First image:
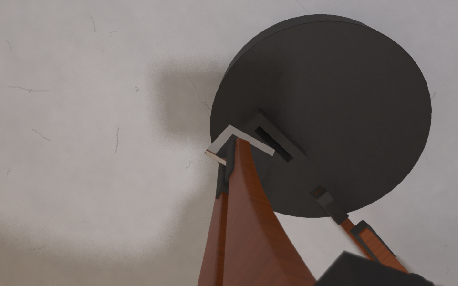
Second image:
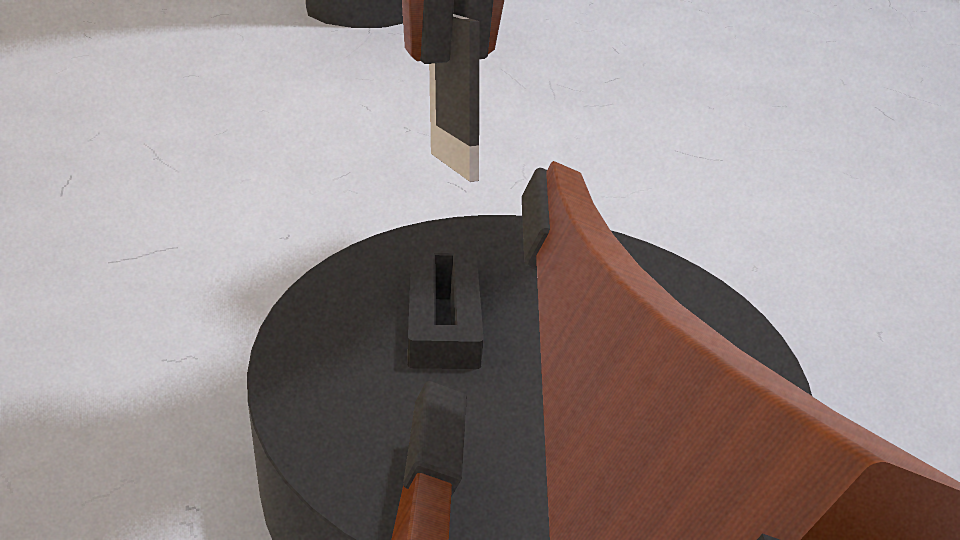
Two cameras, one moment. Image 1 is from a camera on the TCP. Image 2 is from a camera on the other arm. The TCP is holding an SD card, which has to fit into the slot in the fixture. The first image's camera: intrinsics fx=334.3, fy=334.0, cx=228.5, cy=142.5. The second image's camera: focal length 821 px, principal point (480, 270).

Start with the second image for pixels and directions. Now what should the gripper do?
Swing the SD card's rear end 3° right and 11° toward the camera, pivoting on its leading end. Roll it 19° clockwise, as seen from its rear end. Shift the SD card 17.2 mm toward the camera. Then guide it straight in.

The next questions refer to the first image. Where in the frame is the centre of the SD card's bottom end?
(251, 138)

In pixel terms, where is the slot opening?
(274, 144)

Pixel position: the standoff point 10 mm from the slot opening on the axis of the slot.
(274, 154)

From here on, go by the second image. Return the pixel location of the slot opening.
(444, 286)

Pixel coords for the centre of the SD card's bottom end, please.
(453, 167)

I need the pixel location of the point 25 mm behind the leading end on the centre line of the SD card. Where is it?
(452, 50)

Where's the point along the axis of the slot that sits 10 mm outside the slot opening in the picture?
(446, 247)

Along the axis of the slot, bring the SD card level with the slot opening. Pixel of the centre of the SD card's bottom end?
(449, 244)

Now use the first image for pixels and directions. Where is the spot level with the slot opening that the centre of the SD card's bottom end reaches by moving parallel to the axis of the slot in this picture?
(253, 121)
